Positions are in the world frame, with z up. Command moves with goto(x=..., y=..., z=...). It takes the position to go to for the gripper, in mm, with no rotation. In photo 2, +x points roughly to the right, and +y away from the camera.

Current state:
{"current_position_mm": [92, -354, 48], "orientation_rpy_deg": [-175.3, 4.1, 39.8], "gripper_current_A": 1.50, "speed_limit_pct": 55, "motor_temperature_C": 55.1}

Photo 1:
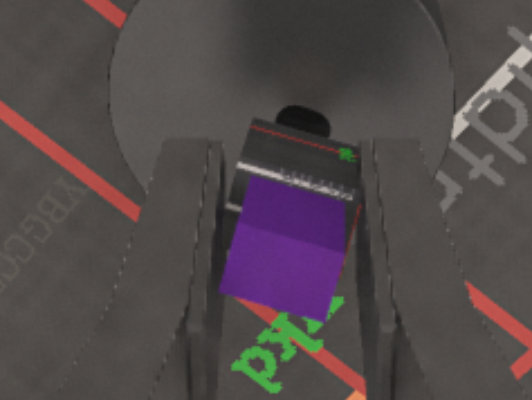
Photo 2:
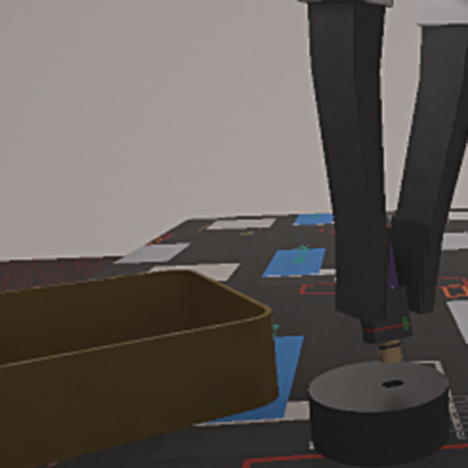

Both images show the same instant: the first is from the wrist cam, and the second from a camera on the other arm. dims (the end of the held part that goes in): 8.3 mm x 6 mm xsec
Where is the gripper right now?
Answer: [92, -354, 48]
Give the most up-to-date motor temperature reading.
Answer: 55.1 C
